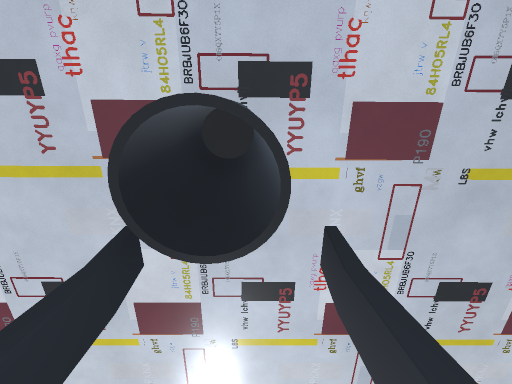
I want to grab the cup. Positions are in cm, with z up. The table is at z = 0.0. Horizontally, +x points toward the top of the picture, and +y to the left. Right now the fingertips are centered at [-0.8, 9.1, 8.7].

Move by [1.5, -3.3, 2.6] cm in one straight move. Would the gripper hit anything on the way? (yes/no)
yes
